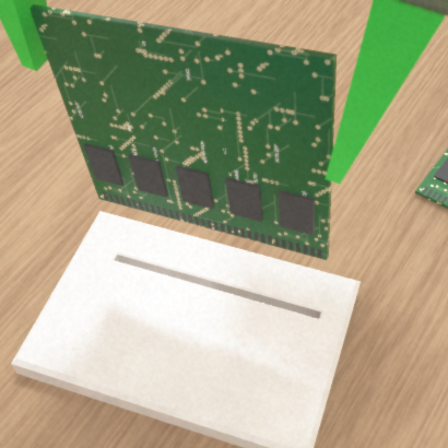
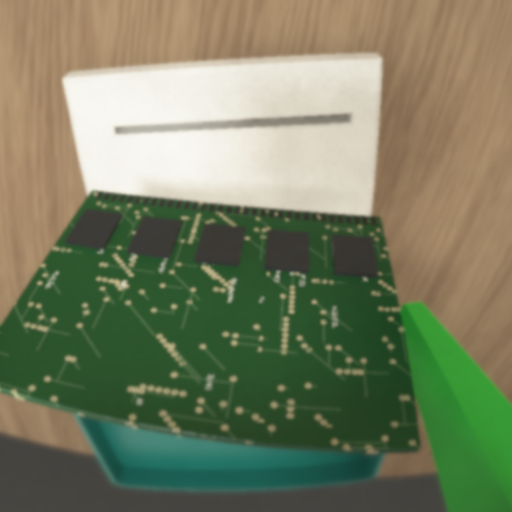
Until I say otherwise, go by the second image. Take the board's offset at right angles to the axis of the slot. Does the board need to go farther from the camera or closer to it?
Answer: Closer to the camera, by 5.4 mm.
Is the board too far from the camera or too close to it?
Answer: Too far from the camera, by 5.4 mm.
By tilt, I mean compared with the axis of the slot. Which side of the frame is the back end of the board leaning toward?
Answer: Left
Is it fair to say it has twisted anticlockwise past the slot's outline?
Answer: No
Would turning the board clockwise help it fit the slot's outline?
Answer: No.
